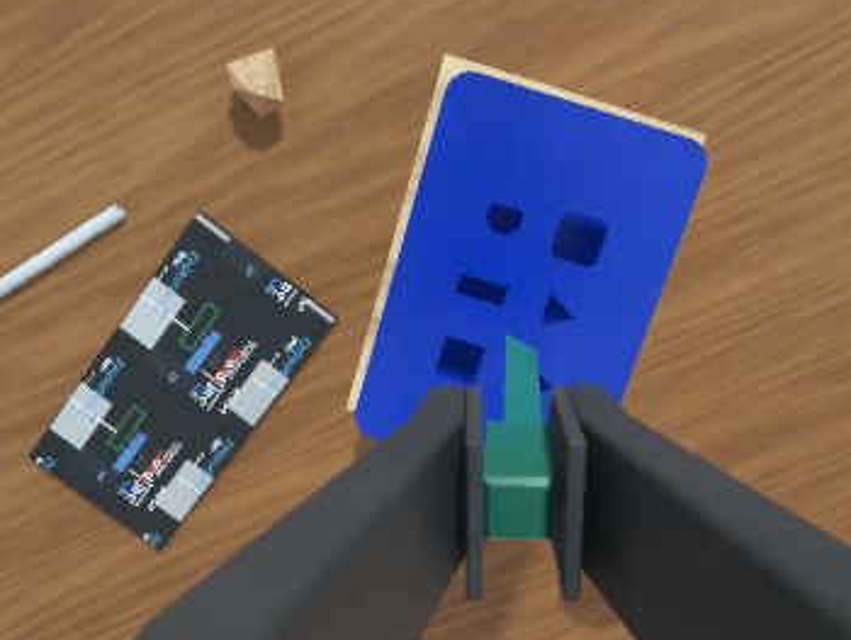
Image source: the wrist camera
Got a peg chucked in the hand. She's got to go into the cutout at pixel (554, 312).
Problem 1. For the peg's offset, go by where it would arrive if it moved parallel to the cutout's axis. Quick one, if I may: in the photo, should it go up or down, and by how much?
Up, 3.8 mm
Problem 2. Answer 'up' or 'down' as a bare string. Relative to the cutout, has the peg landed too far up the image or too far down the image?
down
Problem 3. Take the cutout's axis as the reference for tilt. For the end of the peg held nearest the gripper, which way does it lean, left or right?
left
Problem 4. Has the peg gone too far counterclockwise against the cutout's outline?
Yes
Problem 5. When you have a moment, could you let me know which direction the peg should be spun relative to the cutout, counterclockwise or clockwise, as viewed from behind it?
Clockwise
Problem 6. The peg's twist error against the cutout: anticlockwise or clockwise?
The twist error is anticlockwise.
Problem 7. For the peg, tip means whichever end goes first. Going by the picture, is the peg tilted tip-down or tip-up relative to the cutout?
tip-up
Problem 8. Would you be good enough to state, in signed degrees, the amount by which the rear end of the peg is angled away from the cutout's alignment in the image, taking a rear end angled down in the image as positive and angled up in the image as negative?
+6°
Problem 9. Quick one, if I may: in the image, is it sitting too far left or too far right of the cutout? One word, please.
left
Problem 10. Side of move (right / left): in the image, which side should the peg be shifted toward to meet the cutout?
Right
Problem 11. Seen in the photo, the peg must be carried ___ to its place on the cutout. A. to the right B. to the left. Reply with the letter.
A
